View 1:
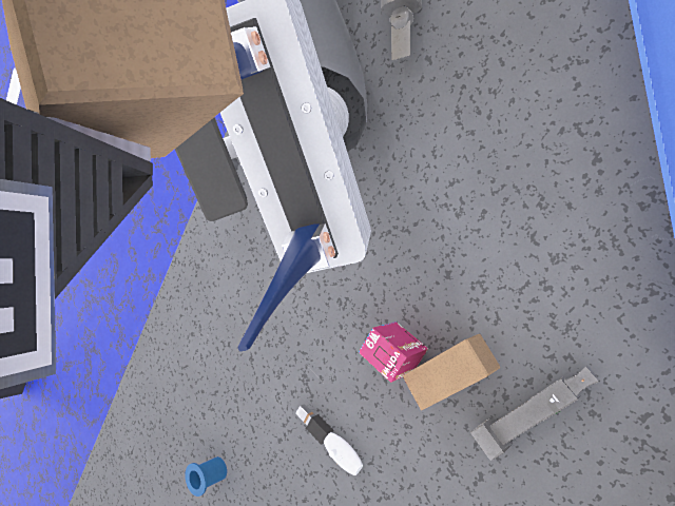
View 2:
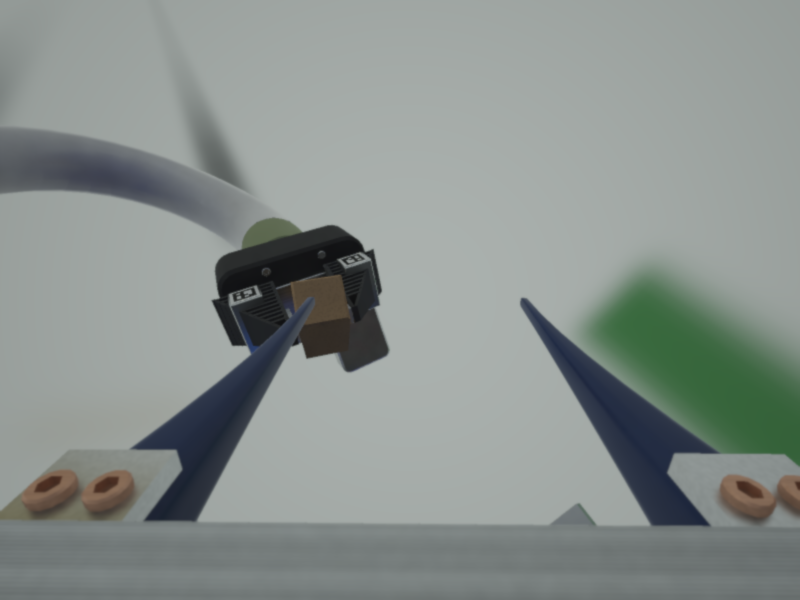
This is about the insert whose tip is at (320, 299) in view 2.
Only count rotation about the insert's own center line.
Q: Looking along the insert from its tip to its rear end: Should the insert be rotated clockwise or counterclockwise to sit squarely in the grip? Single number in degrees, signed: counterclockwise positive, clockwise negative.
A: 12

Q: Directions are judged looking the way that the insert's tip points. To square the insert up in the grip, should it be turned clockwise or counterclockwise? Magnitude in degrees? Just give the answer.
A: clockwise, 12°

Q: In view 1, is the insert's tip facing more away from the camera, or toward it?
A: away

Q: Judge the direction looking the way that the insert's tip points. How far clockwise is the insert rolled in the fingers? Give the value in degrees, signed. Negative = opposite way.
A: -12
